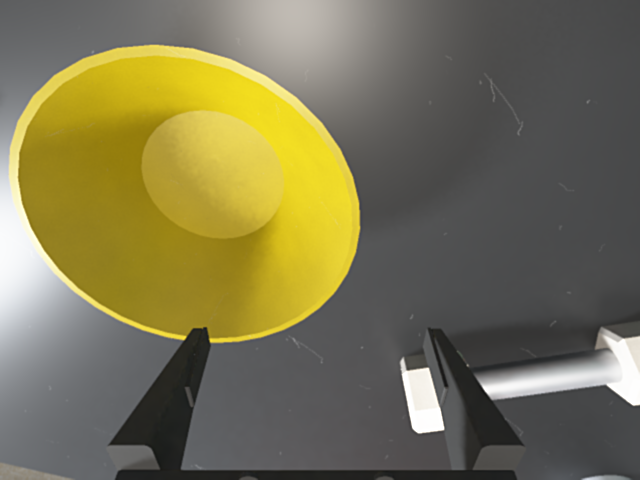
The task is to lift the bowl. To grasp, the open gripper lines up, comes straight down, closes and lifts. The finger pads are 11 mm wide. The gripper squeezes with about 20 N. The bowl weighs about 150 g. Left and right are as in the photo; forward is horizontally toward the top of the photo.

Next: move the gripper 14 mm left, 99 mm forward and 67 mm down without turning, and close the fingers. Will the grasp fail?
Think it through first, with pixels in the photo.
Open fingertips: (169, 20) and (386, 22)
Their height above the table: 38 mm
Way in: a finger hits the bowl at (158, 48).
Answer: Yes.

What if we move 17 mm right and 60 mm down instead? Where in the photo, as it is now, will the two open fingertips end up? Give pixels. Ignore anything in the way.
(268, 244) and (432, 245)

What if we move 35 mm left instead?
(116, 336) and (332, 336)
